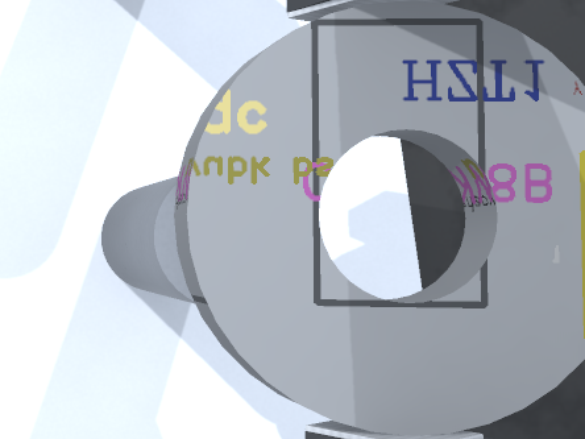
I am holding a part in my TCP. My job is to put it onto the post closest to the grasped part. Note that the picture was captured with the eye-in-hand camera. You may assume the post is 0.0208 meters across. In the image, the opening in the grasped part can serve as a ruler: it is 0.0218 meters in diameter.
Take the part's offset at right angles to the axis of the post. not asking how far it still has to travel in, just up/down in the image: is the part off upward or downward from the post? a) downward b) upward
b
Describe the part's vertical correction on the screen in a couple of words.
Move it down
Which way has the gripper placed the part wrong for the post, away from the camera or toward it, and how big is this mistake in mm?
Away from the camera, 18 mm.
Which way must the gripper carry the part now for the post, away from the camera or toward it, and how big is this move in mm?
Toward the camera, 18 mm.
